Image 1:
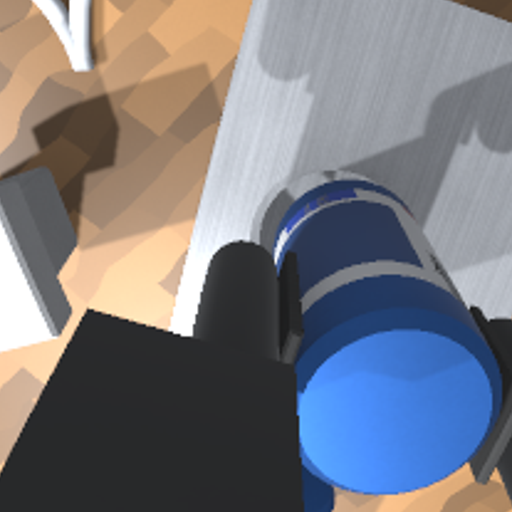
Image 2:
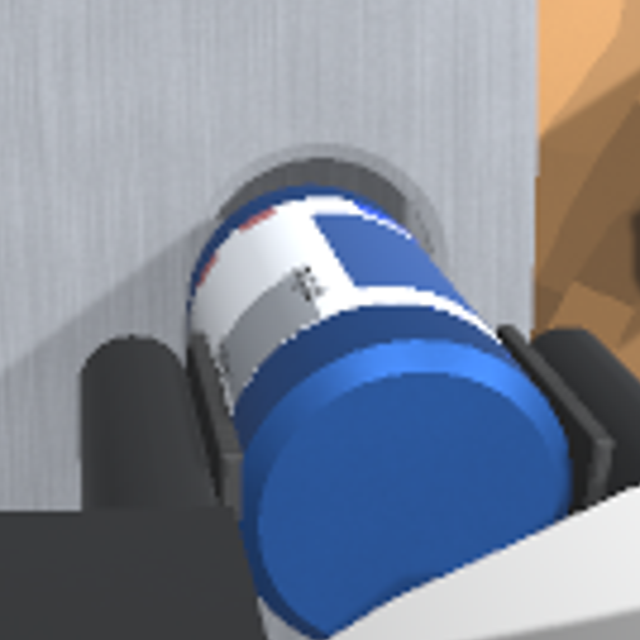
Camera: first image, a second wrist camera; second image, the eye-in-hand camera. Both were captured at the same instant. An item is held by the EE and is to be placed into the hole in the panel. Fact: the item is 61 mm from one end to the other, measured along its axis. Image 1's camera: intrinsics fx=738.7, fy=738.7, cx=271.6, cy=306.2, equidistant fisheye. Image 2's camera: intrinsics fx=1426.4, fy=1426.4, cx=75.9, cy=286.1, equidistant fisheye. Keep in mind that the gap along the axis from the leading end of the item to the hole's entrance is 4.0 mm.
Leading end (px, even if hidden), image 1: (346, 246)
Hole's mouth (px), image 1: (333, 242)
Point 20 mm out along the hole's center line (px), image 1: (338, 284)
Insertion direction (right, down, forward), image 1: [0.02, -0.47, 0.88]
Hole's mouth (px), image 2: (318, 279)
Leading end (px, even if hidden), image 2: (305, 298)
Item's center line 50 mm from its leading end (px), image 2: (385, 462)
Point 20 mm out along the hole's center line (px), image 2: (350, 322)
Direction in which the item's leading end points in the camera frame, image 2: [0.01, -0.29, 0.96]
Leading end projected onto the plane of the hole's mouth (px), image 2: (300, 290)
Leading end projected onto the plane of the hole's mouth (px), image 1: (345, 239)

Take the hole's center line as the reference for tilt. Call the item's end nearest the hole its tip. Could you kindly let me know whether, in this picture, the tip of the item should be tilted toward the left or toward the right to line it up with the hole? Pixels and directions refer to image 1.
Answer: The tip should be tilted toward the right.

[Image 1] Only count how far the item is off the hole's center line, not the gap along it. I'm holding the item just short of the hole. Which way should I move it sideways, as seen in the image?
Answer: Left.

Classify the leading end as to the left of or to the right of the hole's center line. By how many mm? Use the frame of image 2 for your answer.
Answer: Left, 2.2 mm

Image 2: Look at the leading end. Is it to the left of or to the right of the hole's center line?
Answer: Left
